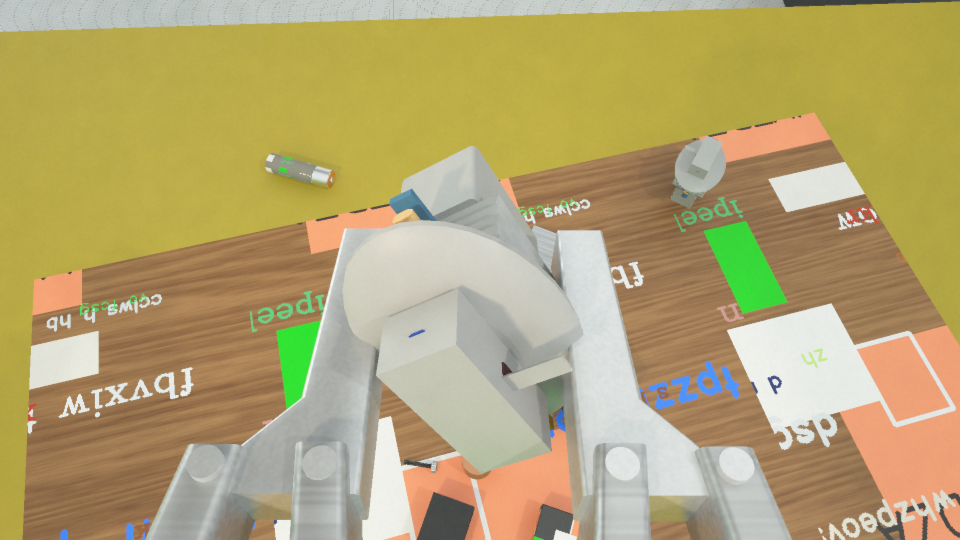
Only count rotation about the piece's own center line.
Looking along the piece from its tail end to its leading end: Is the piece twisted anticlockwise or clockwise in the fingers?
Anticlockwise
